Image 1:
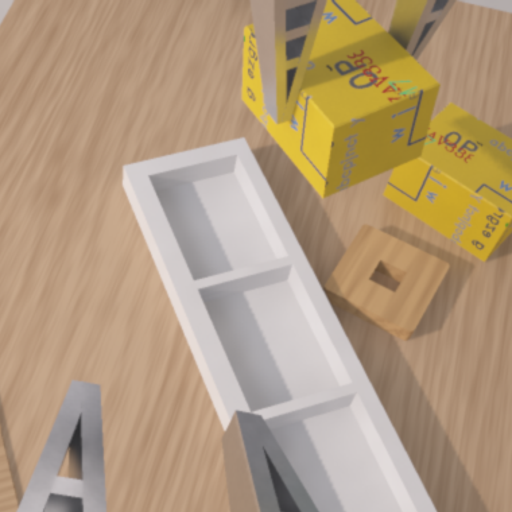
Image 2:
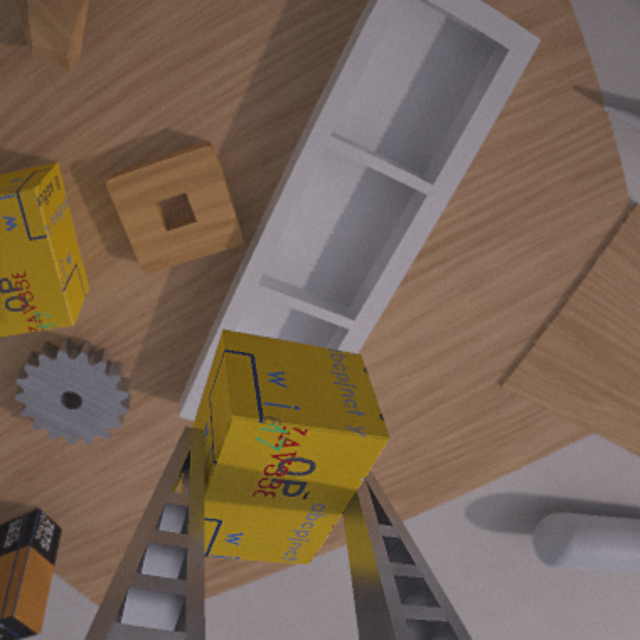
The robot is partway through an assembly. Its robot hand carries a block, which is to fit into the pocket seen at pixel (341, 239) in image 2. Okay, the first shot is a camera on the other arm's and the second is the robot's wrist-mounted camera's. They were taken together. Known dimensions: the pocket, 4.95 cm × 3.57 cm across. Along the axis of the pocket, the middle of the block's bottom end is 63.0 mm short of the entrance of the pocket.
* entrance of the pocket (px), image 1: (272, 334)
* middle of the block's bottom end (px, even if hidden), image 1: (328, 128)
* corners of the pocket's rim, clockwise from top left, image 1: (197, 289), (292, 264), (352, 382), (250, 412)
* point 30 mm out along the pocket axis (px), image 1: (288, 284)
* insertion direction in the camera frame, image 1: [-0.02, 0.49, 0.87]
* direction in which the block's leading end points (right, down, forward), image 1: [0.08, 0.52, 0.85]
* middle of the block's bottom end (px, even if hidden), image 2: (263, 415)
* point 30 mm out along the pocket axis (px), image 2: (360, 281)
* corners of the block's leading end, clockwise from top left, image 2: (224, 329), (358, 354), (294, 481), (181, 467)
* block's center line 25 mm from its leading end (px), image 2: (276, 497)
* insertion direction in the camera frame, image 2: [-0.04, -0.63, 0.77]
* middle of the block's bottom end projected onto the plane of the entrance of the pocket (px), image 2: (252, 293)
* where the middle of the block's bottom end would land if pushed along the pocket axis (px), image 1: (289, 255)

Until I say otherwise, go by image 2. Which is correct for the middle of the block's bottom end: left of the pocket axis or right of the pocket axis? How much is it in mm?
left, 31.9 mm

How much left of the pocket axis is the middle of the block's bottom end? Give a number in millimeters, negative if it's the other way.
+31.9

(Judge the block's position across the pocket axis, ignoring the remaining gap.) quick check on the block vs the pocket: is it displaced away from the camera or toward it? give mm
away from the camera, 11.1 mm

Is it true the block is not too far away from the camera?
No

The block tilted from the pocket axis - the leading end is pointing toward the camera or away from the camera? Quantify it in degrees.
toward, 6.2°

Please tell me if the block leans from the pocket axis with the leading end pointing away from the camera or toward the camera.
toward

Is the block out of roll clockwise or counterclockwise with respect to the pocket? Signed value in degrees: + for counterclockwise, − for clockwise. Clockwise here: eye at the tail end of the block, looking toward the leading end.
+7.4

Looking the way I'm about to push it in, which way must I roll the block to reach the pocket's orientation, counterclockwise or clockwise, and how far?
Clockwise, 7.4°.

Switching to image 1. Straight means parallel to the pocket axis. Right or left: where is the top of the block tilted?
left

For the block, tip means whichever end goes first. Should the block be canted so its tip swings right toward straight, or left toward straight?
Left
